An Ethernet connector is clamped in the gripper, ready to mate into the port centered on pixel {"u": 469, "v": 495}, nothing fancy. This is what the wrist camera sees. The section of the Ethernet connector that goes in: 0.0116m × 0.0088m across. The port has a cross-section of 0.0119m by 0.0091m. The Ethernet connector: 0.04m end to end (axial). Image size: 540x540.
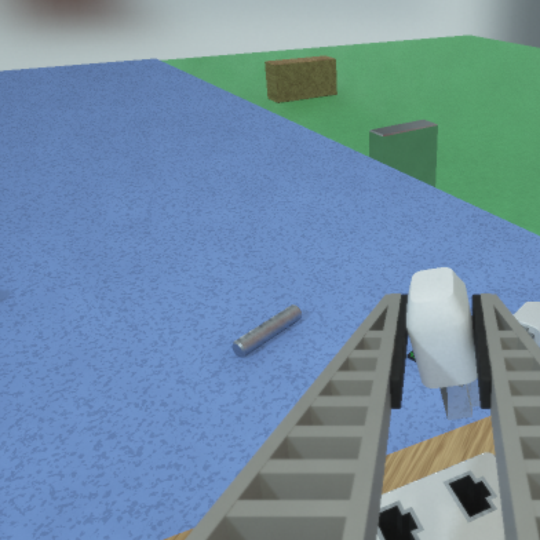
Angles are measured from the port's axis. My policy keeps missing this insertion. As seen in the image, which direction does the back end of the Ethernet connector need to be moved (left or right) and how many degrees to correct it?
Right, 12 degrees
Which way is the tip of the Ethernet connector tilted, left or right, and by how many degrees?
Right, 12 degrees
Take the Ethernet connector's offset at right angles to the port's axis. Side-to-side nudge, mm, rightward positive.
4.7 mm
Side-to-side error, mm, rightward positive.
-4.7 mm
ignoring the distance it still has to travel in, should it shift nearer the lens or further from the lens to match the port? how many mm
nearer the lens, 7.2 mm
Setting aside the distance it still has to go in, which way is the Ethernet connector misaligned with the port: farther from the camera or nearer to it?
Farther
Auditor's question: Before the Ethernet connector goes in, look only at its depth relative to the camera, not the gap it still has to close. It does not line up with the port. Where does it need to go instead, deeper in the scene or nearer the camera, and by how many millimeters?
Nearer the camera, 7.2 mm
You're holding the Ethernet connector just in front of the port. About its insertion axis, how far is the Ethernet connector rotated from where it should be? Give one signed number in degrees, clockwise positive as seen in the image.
+28°
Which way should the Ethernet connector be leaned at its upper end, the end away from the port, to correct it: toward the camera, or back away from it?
Back away from it
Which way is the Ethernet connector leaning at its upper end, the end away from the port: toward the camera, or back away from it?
Toward the camera
